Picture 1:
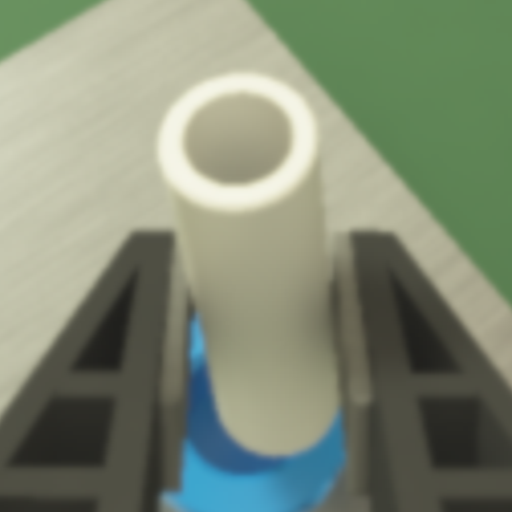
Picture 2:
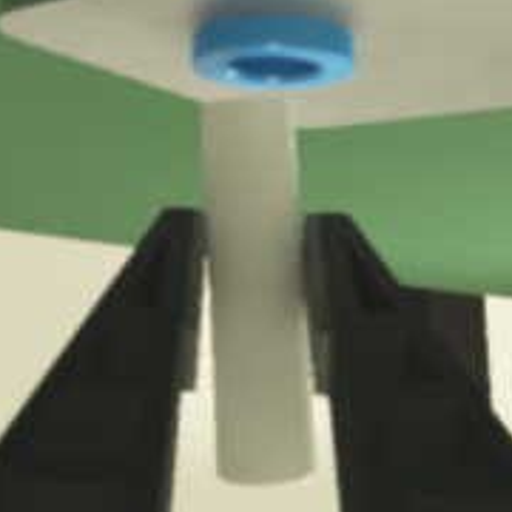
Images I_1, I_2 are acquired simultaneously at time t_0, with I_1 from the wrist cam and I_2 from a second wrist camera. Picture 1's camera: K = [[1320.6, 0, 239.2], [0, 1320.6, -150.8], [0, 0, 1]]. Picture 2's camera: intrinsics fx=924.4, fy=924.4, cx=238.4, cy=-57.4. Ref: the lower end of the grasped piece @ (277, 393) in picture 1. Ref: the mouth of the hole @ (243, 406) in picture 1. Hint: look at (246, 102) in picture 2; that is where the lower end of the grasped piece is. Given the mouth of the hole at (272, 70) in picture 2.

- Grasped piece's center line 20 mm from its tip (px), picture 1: (263, 301)
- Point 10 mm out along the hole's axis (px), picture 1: (243, 377)
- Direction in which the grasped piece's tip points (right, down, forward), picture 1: [0.09, 0.72, 0.68]
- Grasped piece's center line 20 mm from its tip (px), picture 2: (254, 250)
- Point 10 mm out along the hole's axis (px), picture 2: (271, 139)
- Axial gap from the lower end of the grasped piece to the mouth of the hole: 4.9 mm
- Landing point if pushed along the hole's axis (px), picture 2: (247, 69)
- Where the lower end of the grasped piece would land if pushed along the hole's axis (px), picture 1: (277, 407)
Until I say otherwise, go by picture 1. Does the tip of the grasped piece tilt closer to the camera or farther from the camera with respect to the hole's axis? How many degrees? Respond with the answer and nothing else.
7° closer
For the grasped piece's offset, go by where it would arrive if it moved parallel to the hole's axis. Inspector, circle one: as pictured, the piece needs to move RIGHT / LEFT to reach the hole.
Left
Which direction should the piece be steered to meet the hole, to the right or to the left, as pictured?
It should be steered to the left.
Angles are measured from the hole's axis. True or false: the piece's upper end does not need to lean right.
false
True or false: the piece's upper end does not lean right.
true
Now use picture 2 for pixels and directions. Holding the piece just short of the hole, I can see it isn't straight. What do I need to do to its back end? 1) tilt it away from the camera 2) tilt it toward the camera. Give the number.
2
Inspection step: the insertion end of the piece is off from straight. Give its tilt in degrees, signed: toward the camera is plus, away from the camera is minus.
8°
